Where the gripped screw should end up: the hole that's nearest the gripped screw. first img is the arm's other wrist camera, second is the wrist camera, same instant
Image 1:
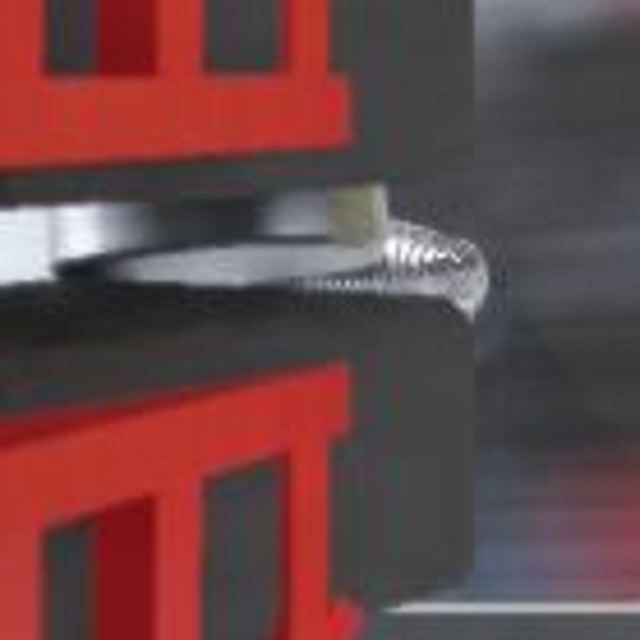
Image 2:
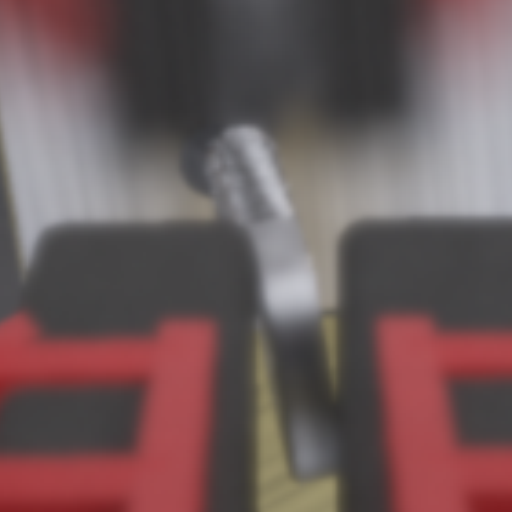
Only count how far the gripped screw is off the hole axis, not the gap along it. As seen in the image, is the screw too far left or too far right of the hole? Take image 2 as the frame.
Too far right

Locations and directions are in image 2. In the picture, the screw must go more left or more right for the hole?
More left

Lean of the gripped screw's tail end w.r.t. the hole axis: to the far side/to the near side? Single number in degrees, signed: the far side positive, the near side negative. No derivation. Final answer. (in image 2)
1

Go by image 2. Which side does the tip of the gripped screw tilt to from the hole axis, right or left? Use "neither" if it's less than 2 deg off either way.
left

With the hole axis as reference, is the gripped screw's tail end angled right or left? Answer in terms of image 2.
right
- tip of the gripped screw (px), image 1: (444, 283)
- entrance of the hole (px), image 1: (457, 310)
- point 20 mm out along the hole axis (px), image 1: (189, 322)
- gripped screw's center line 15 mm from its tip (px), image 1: (259, 243)
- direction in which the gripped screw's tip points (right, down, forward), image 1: [0.51, 0.16, 0.84]
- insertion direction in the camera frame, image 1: [0.53, 0.06, 0.84]
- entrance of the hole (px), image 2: (221, 162)
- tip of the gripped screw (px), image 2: (240, 157)
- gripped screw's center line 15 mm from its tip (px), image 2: (282, 311)
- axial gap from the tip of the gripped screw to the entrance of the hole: 0.4 mm
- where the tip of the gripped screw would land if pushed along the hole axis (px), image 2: (240, 154)
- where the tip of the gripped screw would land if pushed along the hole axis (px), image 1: (448, 283)

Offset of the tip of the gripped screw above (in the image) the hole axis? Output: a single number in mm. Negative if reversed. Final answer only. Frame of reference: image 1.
1.1
